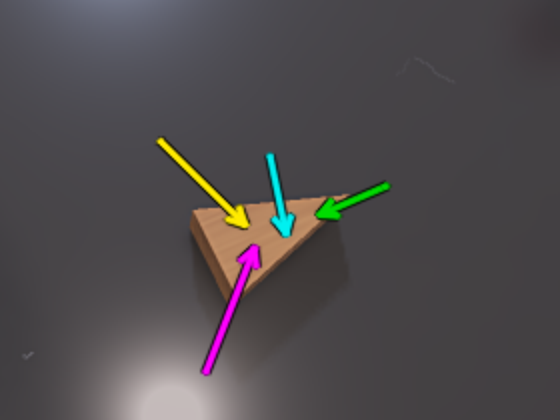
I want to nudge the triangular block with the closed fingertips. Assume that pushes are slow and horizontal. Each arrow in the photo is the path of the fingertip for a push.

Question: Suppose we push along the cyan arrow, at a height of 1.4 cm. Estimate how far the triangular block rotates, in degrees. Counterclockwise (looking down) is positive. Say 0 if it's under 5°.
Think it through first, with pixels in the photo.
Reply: The push goes from [270, 156] to [286, 233].
In the photo, it goes mostly down.
The center of mass is at [255, 241]. Projected to the push's height, it's at [258, 236].
The push's line passes right of the center of mass.
Pushing down, right of the center of mass, turns it clockwise.
Answer: -21
